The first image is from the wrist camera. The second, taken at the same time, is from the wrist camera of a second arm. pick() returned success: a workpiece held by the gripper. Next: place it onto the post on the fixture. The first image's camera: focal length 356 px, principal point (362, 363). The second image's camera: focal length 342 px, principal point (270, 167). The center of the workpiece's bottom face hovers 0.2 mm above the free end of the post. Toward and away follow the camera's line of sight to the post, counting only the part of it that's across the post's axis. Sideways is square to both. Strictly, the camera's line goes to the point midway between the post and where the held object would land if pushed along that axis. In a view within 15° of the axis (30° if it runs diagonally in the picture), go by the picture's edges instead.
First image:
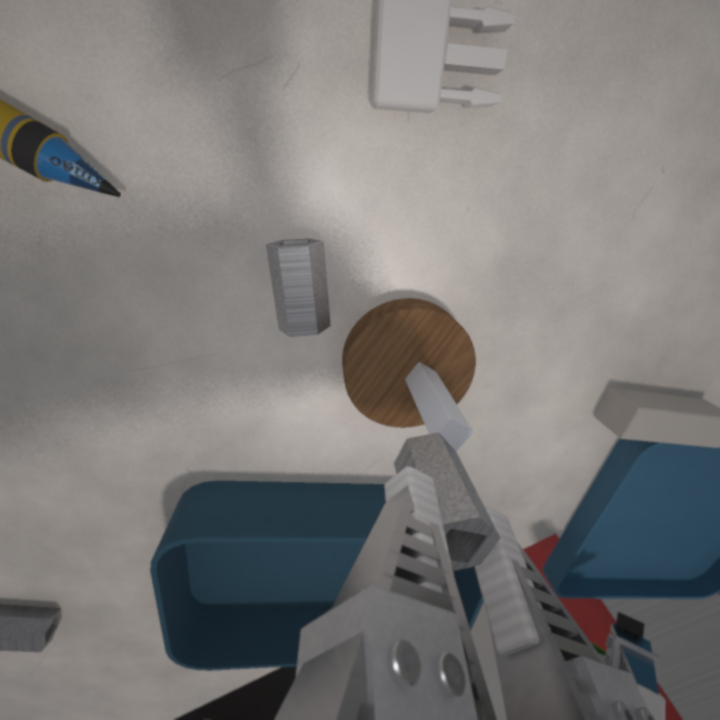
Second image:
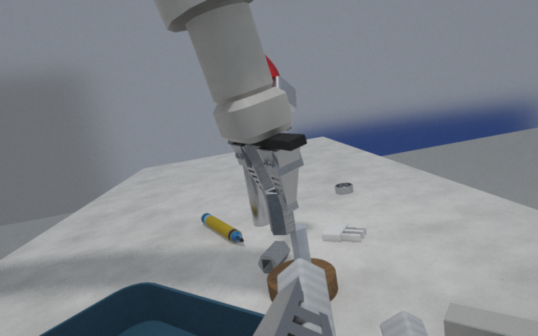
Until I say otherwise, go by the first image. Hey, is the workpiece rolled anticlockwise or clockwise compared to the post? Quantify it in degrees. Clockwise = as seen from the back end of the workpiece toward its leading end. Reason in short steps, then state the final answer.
Across its leading end, its midline runs from (399, 450) to (448, 462)
Matched to the post, that would run from (402, 445) to (445, 466)
So it's rolled about 13° anticlockwise
Answer: anticlockwise, 13°
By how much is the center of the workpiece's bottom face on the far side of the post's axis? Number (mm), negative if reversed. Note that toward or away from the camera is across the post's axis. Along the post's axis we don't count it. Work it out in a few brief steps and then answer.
The first image: leading end at (424, 456), post at (452, 436)
The second image: leading end at (283, 230), post at (297, 227)
Let g be the gap along the axis, d the offset away from the first image's camera, and s the offset to the right in the first image
s ≈ -10.4 mm
In the first image it looks 1.7 mm out along the axis: 0.67 g + 0.74 d + 0.05 s = 1.7
In the second image it looks -0.8 mm out along the axis: 0.93 g - 0.36 d - 0.01 s = -0.8
Solving: g = 0.1 mm, d = 2.9 mm
Answer: 2.9
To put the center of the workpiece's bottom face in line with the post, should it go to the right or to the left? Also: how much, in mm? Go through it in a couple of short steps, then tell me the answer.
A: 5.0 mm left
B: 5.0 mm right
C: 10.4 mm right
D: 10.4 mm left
Leading end at (424, 456), post at (452, 436)
Gap along the axis ≈ 0.2 mm
Pushed straight on, it lands at (424, 456)
Its miss has a component of 34.1 px to the left
Scale that way ≈ 3.27 px/mm
Offset = 34.1 / 3.27 = 10.4 mm
Answer: C
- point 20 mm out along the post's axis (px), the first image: (478, 485)
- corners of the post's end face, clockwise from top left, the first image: (451, 418), (474, 431), (454, 453), (431, 441)
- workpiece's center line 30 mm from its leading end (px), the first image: (457, 542)
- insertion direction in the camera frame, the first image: [-0.10, -0.44, 0.89]
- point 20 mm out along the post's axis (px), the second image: (293, 201)
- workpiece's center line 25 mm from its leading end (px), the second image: (278, 198)
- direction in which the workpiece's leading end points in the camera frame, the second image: [0.16, 0.97, 0.18]
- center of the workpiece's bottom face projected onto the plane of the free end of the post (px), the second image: (283, 230)
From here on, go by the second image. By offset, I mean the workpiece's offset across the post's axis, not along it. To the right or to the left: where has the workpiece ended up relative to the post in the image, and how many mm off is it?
To the left, 10.6 mm
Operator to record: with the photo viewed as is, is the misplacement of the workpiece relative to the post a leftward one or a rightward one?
Leftward
